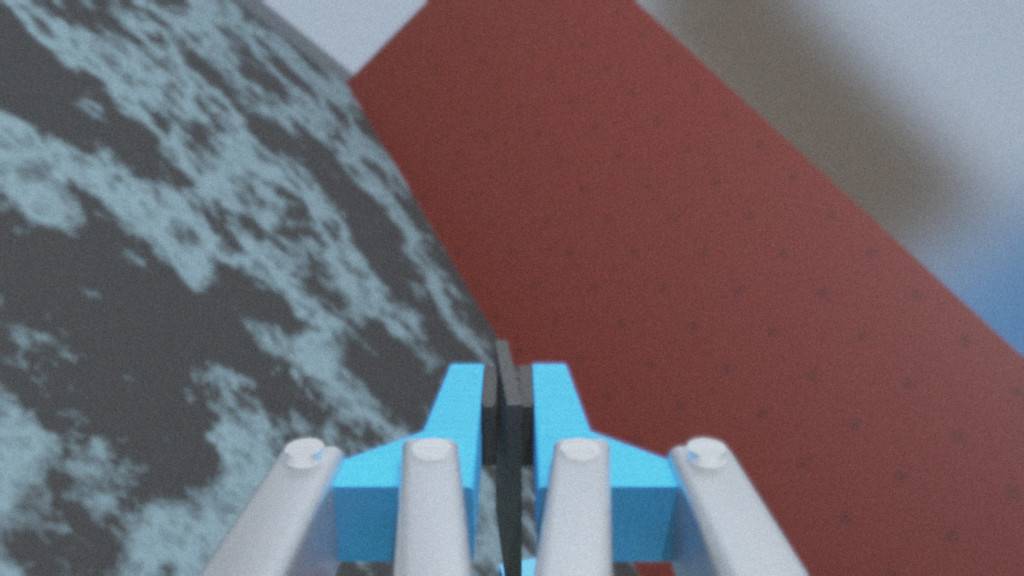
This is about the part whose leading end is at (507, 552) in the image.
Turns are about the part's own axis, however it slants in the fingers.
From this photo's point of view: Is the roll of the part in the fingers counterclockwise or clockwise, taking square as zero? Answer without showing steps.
Counterclockwise
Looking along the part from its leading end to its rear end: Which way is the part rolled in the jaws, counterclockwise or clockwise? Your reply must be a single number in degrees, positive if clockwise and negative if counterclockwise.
5
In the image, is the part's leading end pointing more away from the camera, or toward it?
Away
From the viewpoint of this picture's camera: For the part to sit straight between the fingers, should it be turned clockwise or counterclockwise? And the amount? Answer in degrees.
Clockwise, 5°
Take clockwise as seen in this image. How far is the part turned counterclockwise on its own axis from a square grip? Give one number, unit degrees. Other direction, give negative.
5
